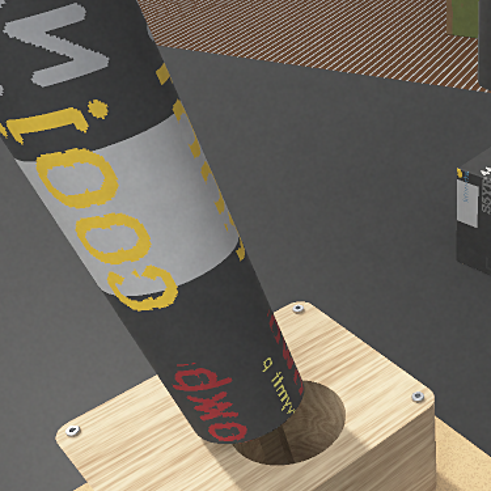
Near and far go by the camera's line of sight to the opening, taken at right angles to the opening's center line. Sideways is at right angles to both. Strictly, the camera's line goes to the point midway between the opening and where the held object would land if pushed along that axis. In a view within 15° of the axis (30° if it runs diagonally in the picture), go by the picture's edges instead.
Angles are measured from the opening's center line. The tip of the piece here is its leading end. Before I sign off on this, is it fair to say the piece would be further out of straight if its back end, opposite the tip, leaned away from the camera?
Yes

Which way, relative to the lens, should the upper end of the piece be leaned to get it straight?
Toward the lens

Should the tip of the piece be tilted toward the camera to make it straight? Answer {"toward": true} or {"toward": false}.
{"toward": false}

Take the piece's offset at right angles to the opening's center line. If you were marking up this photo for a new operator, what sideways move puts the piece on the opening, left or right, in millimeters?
Right, 9.3 mm

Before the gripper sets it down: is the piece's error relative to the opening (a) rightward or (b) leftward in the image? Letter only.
b

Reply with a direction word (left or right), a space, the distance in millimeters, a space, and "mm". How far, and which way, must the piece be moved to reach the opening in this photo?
right 9.3 mm

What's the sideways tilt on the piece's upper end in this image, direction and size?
Left, 6°

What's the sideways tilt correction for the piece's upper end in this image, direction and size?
Right, 6°

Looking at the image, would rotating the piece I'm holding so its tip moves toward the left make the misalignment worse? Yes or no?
No

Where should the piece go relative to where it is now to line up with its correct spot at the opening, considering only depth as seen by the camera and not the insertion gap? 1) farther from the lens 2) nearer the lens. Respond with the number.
2

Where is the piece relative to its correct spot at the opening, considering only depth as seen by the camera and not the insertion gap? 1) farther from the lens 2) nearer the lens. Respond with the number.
1

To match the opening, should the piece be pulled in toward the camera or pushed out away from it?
Pulled in
